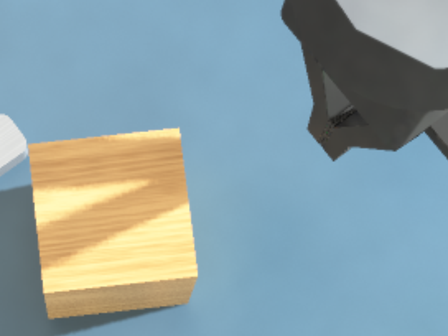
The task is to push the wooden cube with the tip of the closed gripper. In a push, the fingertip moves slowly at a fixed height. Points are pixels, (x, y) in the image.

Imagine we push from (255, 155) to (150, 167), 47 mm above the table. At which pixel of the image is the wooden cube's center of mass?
(111, 227)

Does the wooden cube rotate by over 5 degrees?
Yes
